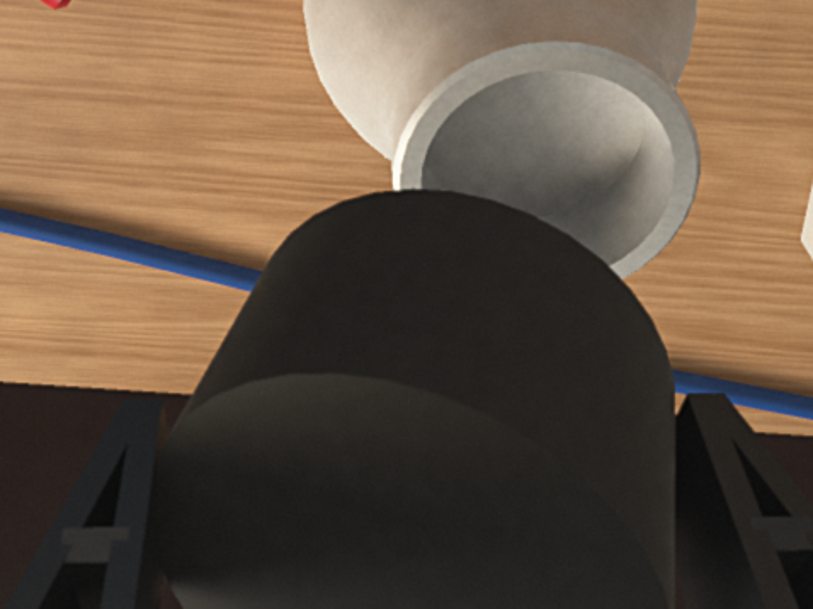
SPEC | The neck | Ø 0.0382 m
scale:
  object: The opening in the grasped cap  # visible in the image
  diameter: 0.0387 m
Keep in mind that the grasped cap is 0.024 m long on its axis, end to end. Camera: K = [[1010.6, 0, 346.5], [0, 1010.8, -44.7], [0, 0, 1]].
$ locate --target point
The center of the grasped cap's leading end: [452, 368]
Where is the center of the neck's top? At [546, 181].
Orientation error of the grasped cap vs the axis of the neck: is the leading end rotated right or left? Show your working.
Leading end at [452, 368]
20 mm back along its center line: [404, 543]
If it were straight, that would be at [471, 553]
The difference has a component of 65.0 px left
At about 12.1 px/mm, that's 65.0 / 12.1 = 5.4 mm
Its back end leans asin(5.4 / 20) = 16° that way, so its leading end points right
Answer: right
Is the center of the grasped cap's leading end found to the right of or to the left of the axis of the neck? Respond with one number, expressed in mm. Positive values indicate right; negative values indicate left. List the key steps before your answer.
Leading end at [452, 368], neck at [546, 181]
Gap along the axis ≈ 27.7 mm
Pushed straight on, it lands at [435, 202]
Its miss has a component of 113.8 px left
Scale that way ≈ 8.05 px/mm
Offset = 113.8 / 8.05 = 14.1 mm
Answer: -14.1
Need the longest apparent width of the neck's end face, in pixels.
297 px
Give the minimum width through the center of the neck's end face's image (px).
246 px
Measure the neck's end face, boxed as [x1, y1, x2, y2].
[399, 50, 696, 299]
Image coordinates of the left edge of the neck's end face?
[402, 205]
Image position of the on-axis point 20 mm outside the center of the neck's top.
[578, 291]
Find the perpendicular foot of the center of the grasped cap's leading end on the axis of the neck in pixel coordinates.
[593, 345]
